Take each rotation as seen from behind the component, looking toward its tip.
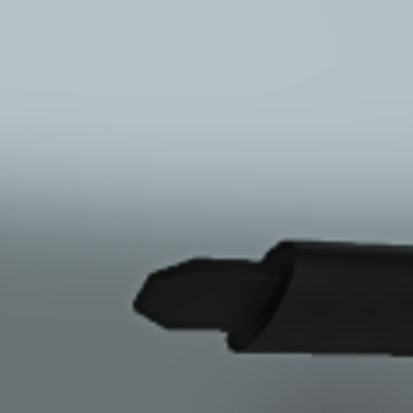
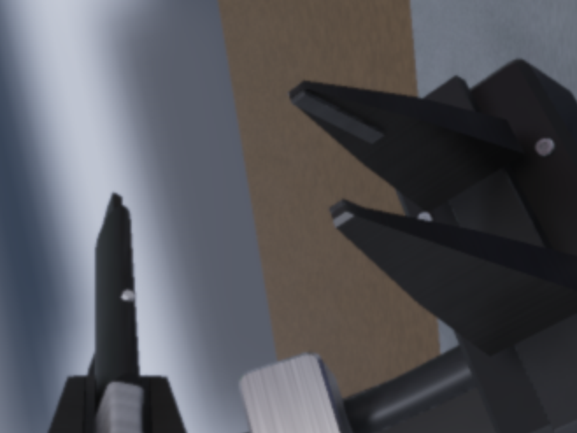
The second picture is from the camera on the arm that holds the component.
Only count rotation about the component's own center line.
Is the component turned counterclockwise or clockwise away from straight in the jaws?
clockwise
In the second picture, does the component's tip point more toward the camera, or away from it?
away
